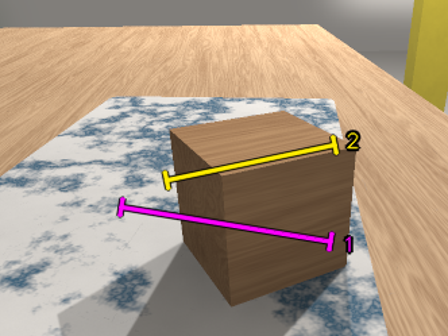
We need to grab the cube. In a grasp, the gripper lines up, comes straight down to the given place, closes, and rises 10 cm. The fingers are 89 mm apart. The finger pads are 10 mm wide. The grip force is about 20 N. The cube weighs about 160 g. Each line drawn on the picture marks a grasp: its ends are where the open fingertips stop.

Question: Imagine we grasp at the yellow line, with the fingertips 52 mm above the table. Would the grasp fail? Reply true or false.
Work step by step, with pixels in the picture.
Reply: Open fingertips: (166, 180) and (334, 144)
Way in: clear.
The fingers overlap it by 12 mm from their tips.
Width at the pads: 63 mm
Once gripped, the pads press on it head-on.
Weight: about 160 g
Center of mass: (259, 199), 0 mm horizontally from the middle of where it's gripped
The pads can hold that.
Answer: false
